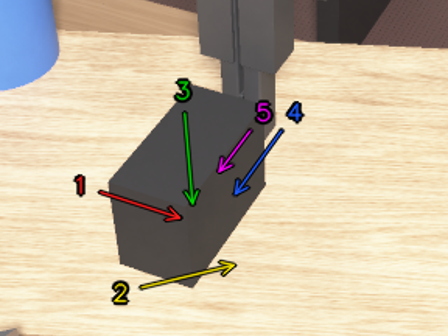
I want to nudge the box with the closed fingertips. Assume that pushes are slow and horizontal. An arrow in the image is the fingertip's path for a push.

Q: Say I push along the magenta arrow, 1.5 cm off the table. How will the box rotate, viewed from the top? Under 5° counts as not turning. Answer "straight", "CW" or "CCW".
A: straight
